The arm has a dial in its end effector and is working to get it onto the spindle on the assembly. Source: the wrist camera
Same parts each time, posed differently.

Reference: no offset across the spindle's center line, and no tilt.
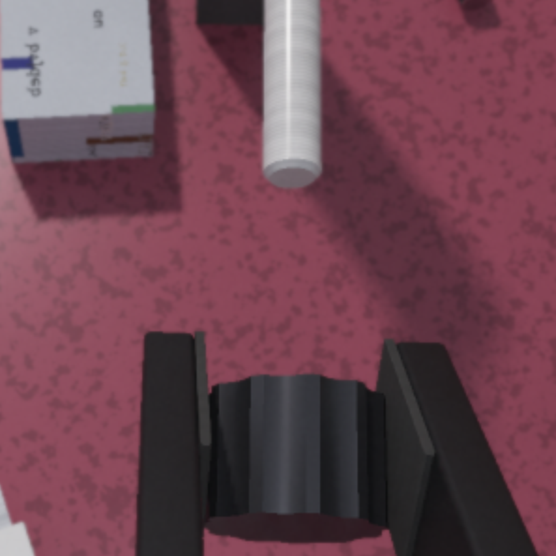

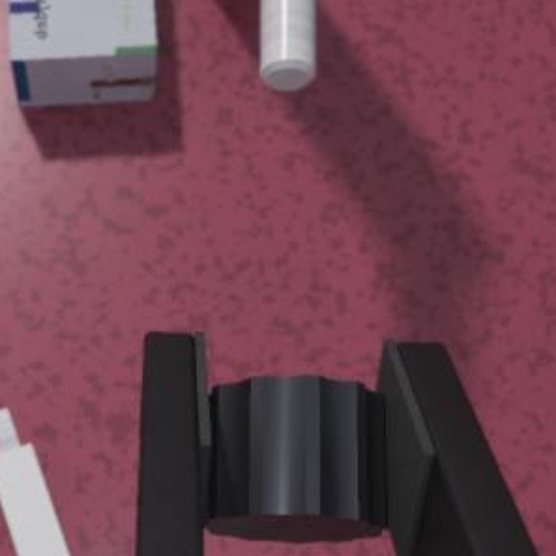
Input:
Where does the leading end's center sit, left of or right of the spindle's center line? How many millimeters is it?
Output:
right, 0.5 mm
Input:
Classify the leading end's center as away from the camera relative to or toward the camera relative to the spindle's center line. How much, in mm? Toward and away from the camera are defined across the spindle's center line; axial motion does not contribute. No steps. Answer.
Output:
toward, 4.4 mm
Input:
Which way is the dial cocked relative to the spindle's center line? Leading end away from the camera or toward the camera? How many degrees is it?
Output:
0°
